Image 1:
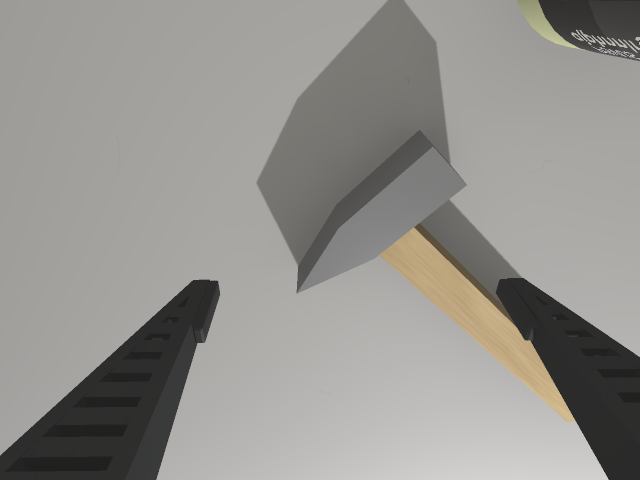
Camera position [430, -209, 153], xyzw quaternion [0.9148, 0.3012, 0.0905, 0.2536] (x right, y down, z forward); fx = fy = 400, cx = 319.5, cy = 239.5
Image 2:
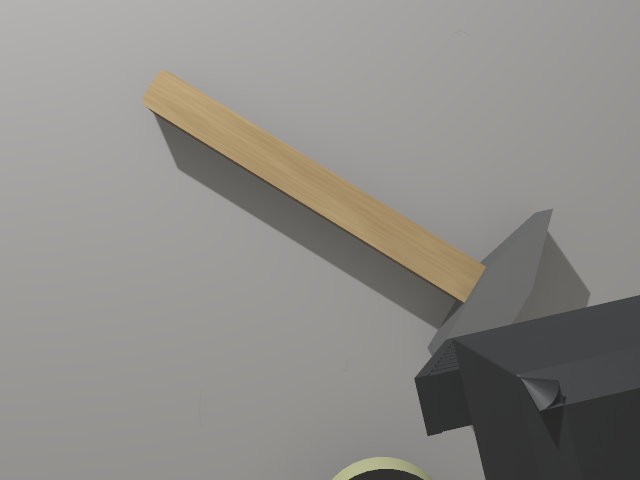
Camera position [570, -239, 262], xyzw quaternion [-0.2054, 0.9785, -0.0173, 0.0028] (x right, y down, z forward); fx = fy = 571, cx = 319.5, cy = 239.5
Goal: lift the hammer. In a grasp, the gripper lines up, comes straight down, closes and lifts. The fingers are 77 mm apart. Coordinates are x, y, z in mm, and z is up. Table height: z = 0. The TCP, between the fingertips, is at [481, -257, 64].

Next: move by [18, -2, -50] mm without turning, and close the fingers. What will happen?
It's held firmly, and lifts cleanly.

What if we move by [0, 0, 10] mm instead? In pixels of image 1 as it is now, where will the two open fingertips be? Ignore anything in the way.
[210, 309] and [510, 307]

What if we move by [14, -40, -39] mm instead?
[221, 306] and [408, 305]

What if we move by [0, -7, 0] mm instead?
[208, 301] and [478, 300]

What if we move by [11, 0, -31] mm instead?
[264, 244] and [482, 244]
